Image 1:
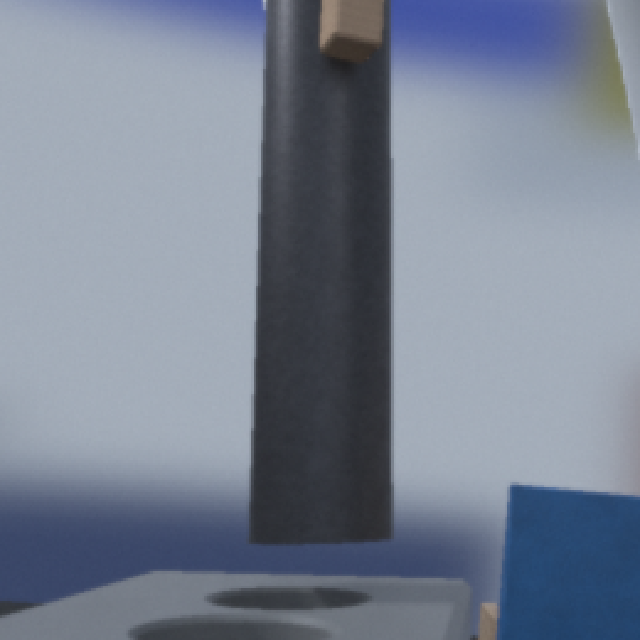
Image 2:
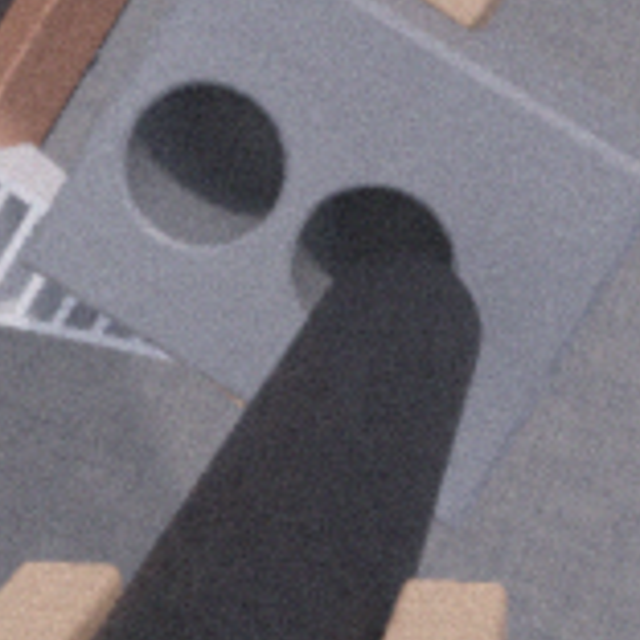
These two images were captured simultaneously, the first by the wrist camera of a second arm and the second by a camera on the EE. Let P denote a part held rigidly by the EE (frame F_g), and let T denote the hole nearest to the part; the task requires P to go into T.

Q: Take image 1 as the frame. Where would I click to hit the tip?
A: (321, 540)
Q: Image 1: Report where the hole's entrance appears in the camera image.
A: (289, 597)
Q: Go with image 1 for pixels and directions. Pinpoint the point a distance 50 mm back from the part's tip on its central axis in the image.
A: (326, 223)
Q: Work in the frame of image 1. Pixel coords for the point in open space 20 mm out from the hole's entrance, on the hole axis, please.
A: (298, 453)
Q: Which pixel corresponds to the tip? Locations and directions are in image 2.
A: (397, 335)
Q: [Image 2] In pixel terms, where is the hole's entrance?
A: (371, 270)
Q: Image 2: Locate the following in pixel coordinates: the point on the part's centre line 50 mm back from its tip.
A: (318, 503)
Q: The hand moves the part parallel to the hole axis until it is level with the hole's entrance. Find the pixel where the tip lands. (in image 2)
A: (407, 316)
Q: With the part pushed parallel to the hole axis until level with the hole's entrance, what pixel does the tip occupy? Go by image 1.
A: (318, 591)
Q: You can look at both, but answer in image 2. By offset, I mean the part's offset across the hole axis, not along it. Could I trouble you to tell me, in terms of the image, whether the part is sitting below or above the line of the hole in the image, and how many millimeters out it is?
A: Below, 6.1 mm
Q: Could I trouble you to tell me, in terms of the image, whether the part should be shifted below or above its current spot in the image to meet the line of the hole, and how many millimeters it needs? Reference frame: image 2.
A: Above, 6.1 mm
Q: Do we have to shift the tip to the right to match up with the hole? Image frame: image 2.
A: No
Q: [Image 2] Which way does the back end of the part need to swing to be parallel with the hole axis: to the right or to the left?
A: Left
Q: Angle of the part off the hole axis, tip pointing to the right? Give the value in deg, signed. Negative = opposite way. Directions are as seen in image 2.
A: -2.7
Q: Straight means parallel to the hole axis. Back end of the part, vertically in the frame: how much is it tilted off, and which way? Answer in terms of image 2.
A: 1.5°, up
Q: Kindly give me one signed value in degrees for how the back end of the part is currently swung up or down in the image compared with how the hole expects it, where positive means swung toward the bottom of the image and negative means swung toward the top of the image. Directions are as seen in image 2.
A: -1.5°
